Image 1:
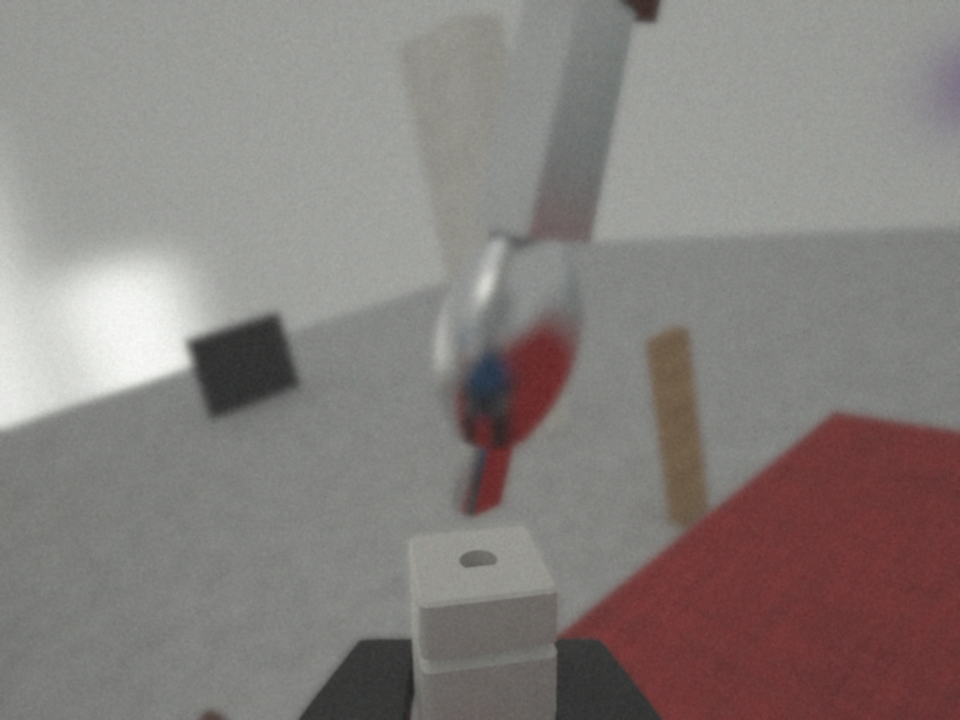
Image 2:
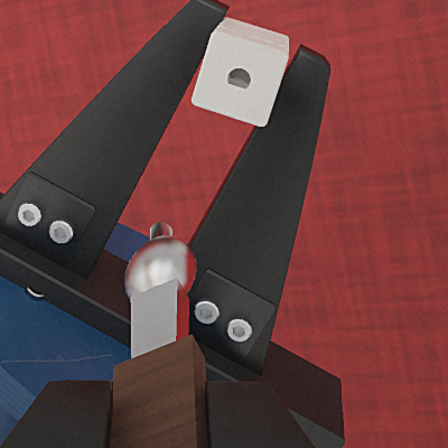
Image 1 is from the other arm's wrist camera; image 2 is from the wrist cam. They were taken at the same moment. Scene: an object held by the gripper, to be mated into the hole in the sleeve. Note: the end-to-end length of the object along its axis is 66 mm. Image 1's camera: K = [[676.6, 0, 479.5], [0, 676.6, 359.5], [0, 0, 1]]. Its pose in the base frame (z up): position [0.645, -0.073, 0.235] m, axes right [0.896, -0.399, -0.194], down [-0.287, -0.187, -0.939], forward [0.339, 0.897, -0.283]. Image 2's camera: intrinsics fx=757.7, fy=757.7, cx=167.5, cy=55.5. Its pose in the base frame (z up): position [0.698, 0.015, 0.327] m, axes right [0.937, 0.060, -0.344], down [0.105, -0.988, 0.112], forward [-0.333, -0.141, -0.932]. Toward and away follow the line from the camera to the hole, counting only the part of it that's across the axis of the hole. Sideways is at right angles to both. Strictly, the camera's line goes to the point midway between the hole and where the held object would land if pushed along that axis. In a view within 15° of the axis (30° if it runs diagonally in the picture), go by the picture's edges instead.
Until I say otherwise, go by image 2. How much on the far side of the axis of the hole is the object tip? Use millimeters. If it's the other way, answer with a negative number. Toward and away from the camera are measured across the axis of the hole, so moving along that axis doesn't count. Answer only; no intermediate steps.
25

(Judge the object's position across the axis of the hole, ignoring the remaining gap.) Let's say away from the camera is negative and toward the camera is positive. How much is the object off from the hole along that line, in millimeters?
-25 mm

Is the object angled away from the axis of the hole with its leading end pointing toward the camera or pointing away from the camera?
toward

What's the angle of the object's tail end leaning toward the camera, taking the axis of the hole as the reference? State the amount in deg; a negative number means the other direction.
-3.1

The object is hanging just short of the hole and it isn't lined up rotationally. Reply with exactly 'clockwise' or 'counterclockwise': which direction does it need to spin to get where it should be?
clockwise

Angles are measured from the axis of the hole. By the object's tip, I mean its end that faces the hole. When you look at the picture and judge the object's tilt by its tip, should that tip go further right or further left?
The tip should go further right.

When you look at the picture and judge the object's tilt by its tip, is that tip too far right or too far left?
The tip is too far left.
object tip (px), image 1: [475, 505]
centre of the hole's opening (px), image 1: [478, 559]
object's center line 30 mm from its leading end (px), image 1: [574, 43]
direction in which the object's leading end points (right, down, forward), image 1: [-0.19, 0.94, 0.27]
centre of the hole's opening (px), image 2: [239, 79]
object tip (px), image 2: [160, 231]
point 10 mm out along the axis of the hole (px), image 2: [234, 90]
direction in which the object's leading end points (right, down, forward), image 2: [0.00, -0.28, 0.96]
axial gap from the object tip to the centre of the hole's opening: 19 mm
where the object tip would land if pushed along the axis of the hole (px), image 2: [178, 193]
